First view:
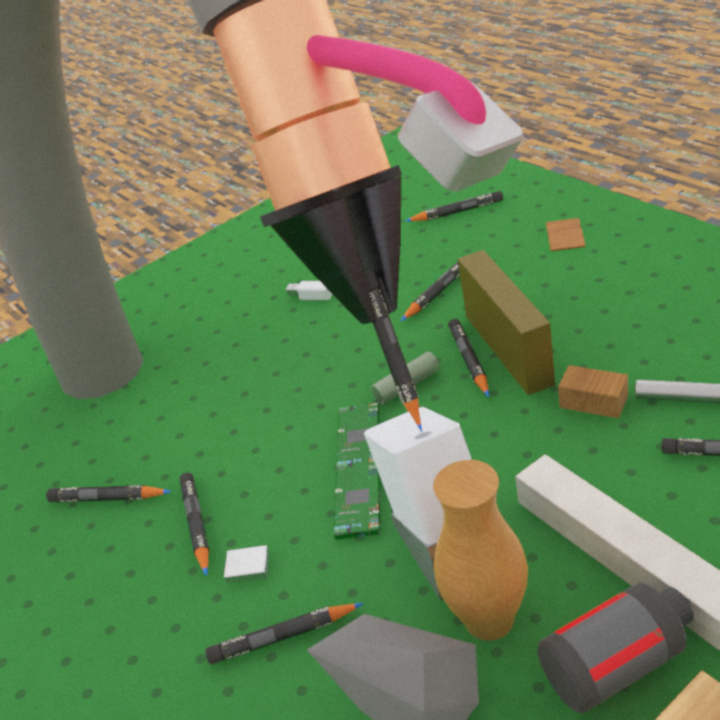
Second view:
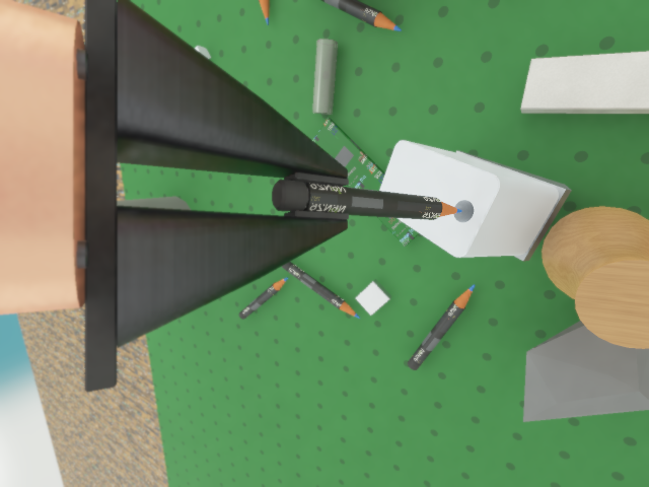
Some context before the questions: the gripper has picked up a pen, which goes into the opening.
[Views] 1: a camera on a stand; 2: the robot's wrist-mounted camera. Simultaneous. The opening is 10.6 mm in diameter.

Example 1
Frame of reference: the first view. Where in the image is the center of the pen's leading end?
(421, 432)
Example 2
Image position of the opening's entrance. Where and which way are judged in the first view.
(422, 435)
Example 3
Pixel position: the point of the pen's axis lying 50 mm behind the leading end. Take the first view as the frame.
(391, 348)
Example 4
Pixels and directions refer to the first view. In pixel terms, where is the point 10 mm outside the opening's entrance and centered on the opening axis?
(416, 418)
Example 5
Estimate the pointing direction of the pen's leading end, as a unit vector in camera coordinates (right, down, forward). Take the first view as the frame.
[0.34, 0.92, 0.18]
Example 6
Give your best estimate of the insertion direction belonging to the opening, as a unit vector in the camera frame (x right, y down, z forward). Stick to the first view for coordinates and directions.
[0.34, 0.92, 0.18]
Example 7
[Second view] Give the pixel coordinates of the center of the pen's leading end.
(461, 211)
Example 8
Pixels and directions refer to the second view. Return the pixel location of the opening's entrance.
(463, 211)
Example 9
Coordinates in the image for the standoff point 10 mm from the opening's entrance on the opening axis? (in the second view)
(449, 210)
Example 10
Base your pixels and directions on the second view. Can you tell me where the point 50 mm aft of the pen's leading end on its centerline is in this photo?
(380, 204)
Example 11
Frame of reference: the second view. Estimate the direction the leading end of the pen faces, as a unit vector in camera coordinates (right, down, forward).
[0.84, 0.00, 0.54]
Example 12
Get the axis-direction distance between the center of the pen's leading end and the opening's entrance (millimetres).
1.8 mm
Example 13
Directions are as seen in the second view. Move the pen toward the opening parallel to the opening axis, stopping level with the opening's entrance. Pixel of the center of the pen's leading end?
(463, 211)
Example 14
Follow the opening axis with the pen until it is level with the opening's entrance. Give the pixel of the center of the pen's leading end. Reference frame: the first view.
(422, 435)
